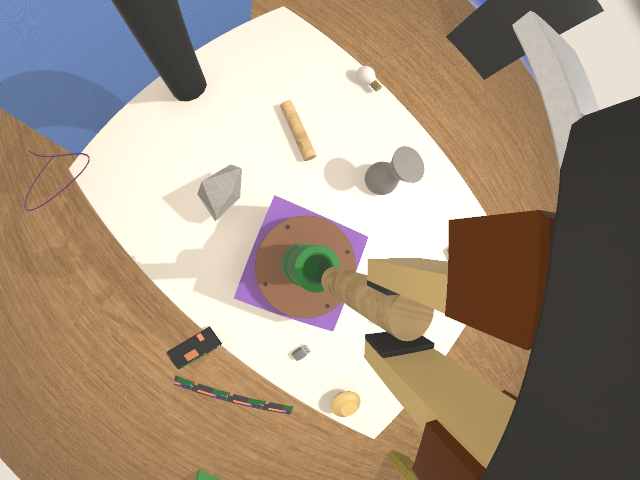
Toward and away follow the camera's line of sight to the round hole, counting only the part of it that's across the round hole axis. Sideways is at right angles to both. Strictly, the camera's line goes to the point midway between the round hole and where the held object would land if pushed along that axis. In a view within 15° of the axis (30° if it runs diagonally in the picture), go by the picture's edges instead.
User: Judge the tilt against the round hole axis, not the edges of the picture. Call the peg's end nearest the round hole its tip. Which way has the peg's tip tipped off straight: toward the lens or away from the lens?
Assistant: Away from the lens, by 2°.
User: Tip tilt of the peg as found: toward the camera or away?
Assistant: As found, the tip is tilted 2° away from the camera.
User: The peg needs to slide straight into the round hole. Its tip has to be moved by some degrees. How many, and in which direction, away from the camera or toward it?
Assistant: 2 degrees, toward the camera.
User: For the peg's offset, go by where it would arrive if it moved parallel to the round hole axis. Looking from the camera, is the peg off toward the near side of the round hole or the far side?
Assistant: Far side
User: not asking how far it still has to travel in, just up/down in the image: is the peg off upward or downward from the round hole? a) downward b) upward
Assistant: a
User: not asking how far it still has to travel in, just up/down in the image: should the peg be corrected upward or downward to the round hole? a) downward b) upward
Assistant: b
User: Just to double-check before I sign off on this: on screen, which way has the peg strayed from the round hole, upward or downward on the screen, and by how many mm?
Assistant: Downward, 4 mm
